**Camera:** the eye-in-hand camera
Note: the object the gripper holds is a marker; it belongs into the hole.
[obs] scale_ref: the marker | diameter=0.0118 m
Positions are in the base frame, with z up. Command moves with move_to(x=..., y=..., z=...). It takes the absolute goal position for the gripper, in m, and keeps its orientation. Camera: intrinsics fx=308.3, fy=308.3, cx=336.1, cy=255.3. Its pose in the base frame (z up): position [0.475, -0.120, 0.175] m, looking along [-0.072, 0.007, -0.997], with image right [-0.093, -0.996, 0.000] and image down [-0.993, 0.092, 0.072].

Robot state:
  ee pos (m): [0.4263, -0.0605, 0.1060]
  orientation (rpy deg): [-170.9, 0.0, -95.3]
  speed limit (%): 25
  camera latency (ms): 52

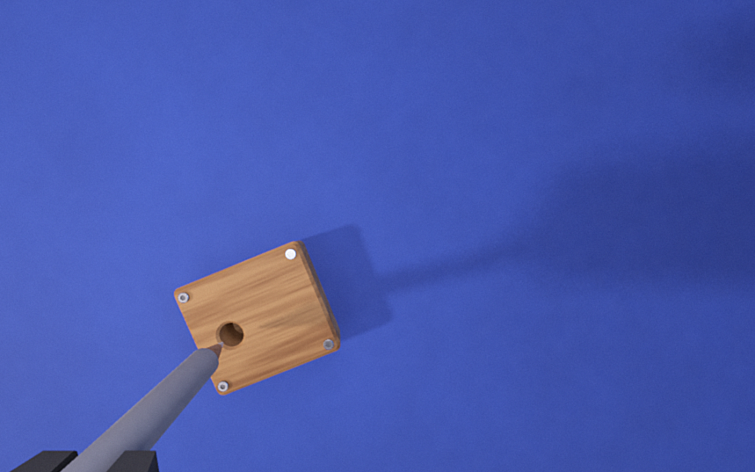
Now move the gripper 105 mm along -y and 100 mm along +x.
move_to(x=0.5263, y=-0.1655, z=0.1060)

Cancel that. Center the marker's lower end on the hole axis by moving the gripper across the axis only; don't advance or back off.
move_to(x=0.4263, y=-0.0607, z=0.1060)
